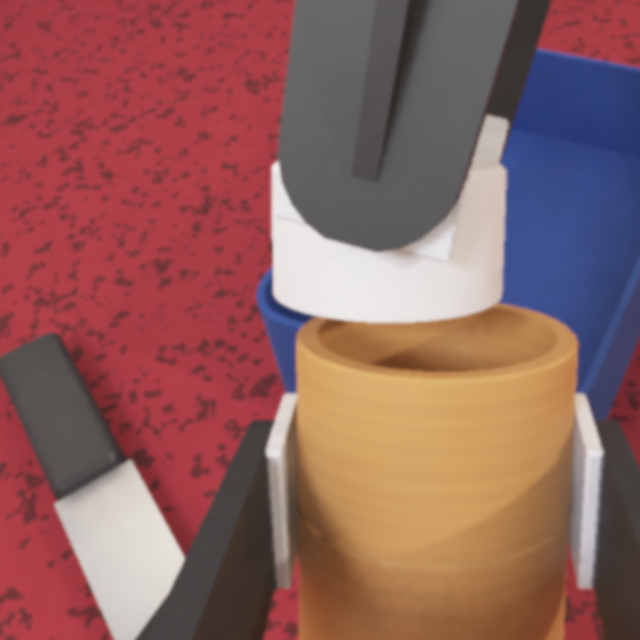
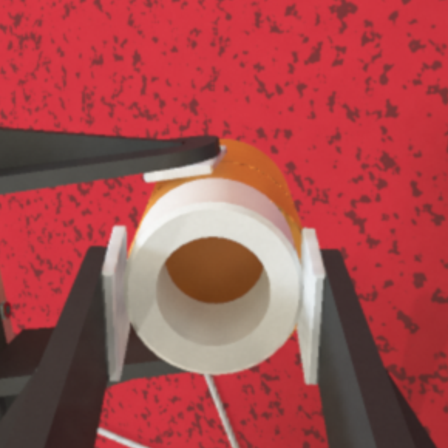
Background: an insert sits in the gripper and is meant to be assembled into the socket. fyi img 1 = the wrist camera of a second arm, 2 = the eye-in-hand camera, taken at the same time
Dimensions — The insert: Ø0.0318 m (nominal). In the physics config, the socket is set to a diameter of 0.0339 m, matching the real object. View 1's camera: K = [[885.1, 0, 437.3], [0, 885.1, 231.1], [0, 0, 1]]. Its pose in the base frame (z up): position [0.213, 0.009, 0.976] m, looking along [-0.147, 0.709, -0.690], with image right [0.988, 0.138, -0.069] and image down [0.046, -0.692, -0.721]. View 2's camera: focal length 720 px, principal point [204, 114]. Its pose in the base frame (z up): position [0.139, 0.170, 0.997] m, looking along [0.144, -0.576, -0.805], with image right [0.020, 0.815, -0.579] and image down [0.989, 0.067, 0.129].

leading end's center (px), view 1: [388, 290]
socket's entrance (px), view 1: [437, 332]
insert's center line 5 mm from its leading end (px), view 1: [389, 255]
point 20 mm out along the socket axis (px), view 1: [440, 192]
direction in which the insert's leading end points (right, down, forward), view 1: [-0.02, 0.98, 0.18]
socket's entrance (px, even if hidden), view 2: [219, 278]
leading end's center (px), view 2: [214, 256]
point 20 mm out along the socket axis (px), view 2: [219, 319]
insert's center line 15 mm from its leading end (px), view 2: [213, 284]
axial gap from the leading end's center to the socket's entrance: 6.0 mm
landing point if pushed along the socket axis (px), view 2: [215, 246]
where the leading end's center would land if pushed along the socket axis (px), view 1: [388, 330]

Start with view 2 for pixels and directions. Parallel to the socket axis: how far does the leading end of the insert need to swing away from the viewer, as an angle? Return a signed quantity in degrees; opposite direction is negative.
0
